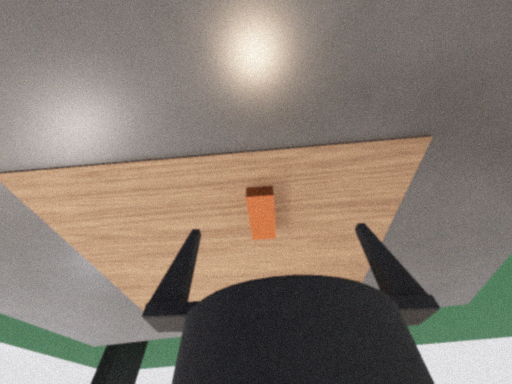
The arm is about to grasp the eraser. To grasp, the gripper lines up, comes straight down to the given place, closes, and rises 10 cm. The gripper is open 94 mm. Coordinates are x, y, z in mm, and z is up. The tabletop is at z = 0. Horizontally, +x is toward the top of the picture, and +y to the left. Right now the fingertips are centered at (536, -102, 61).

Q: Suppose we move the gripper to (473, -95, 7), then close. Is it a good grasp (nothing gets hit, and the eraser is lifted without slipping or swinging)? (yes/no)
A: yes

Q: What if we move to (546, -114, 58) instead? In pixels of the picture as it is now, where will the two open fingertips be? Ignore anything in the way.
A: (218, 215) and (378, 210)

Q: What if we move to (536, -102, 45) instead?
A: (204, 212) and (346, 206)

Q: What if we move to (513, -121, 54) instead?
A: (234, 244) and (369, 240)
